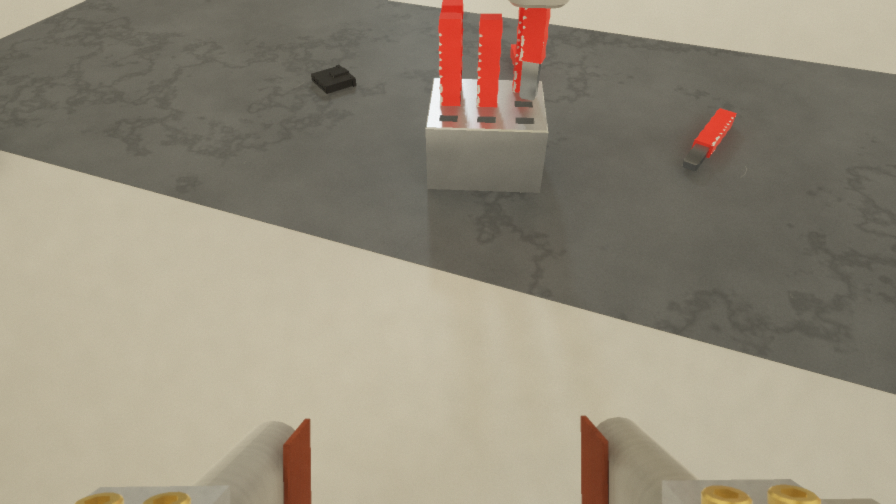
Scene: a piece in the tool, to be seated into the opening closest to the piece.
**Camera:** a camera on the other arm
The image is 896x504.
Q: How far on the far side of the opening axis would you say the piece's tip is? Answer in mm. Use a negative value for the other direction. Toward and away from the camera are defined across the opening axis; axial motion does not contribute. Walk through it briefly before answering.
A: Tip at (528, 97), opening at (523, 104)
Gap along the axis ≈ 4.4 mm
Pushed straight in, it lands at (527, 107)
Its miss has a component of 2.6 px to the near side
Scale that way ≈ 1.15 px/mm
Offset = 2.6 / 1.15 = 2.3 mm
Answer: -2.3
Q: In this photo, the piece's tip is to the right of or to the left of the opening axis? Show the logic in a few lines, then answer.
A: Tip at (528, 97), opening at (523, 104)
Gap along the axis ≈ 4.4 mm
Pushed straight in, it lands at (527, 107)
Its miss has a component of 3.7 px right
Scale that way ≈ 2.3 px/mm
Offset = 3.7 / 2.3 = 1.6 mm
Answer: Right
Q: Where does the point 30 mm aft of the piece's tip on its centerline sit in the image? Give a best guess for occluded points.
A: (535, 28)
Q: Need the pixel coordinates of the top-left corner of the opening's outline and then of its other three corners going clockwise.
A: (514, 101), (532, 101), (532, 107), (514, 106)
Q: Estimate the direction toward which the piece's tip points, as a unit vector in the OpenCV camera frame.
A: [0.00, 0.72, 0.70]
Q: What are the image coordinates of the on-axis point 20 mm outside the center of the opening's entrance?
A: (528, 60)
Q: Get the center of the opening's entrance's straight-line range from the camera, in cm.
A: 26.0 cm
